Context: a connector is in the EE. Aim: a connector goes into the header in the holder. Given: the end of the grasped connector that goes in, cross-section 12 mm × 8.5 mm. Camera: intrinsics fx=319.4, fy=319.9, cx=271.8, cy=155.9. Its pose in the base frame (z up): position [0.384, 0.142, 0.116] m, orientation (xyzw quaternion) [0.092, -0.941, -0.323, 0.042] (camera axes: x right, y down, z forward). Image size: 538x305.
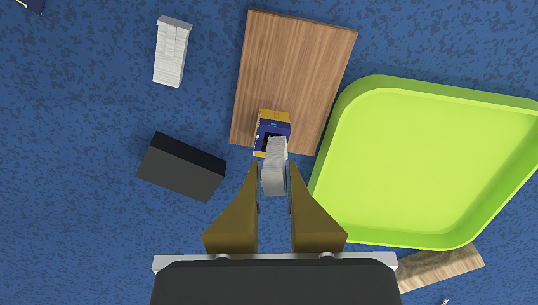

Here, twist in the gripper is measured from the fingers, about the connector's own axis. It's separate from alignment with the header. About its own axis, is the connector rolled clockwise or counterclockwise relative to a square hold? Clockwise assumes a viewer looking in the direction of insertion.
counterclockwise
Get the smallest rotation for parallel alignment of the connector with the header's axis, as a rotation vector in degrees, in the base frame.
[-1, -7, 0]
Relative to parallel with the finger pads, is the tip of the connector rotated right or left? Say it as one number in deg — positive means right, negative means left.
6
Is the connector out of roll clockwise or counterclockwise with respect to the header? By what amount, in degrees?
counterclockwise, 18°
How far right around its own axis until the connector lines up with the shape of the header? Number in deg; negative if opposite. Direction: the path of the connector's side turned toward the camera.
18
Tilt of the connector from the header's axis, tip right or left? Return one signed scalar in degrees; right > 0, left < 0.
6
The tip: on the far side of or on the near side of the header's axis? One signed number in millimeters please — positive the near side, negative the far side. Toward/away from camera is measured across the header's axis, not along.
-0.5
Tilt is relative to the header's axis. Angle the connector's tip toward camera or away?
toward
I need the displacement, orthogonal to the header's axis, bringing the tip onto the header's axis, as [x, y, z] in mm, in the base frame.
[3.4, 0.4, 0.0]
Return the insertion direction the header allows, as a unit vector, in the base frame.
[0.00, 0.00, -1.00]
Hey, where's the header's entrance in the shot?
(271, 143)
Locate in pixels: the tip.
(278, 146)
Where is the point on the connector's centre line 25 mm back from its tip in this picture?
(274, 178)
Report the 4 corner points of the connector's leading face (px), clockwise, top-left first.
(268, 136), (286, 135), (287, 155), (271, 156)
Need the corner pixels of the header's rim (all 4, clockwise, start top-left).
(265, 131), (282, 134), (277, 154), (260, 151)
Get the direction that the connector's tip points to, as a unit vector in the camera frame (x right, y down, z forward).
[0.09, -0.59, 0.80]
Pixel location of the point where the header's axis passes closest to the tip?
(271, 145)
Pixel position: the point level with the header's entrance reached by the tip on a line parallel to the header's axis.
(278, 143)
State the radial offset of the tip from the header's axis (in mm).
3.4 mm
